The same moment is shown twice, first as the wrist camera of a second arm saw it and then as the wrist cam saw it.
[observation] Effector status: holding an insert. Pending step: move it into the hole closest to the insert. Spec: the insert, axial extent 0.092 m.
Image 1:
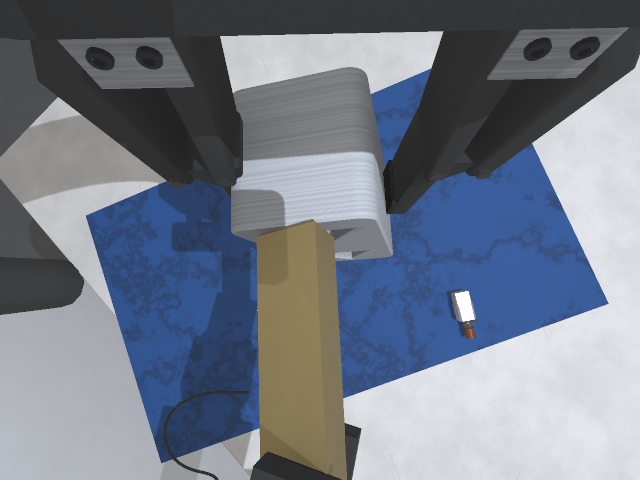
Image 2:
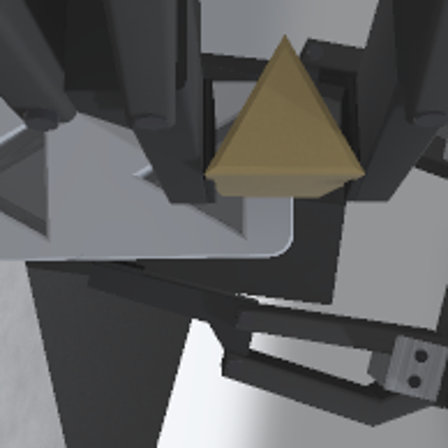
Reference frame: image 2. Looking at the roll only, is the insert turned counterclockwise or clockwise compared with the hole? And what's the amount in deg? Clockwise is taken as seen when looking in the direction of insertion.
counterclockwise, 29°

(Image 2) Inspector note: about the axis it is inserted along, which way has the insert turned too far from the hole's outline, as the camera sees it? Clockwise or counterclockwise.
counterclockwise

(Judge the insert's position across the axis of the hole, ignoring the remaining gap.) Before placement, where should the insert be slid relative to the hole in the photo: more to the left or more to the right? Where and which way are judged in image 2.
It should be slid more to the left.

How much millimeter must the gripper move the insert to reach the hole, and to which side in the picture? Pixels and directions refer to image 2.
18 mm to the left

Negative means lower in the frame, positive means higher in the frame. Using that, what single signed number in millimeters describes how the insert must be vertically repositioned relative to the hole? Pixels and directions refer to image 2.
-2 mm

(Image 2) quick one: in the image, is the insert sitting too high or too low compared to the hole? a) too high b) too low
a
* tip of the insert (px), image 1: (301, 228)
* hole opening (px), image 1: (319, 237)
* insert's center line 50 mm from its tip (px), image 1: (308, 393)
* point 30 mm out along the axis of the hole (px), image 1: (323, 320)
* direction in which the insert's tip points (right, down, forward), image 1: [-0.05, -0.98, 0.18]
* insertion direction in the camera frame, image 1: [-0.05, -0.98, 0.18]
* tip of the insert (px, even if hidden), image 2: (270, 169)
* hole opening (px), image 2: (207, 174)
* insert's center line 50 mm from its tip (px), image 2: (276, 151)
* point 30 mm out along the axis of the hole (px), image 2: (200, 166)
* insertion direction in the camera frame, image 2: [-0.03, -0.03, 1.00]
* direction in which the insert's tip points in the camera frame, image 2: [-0.03, -0.03, 1.00]
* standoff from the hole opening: 0 mm
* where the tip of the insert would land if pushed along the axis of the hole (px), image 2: (270, 169)
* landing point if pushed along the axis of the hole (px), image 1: (301, 228)
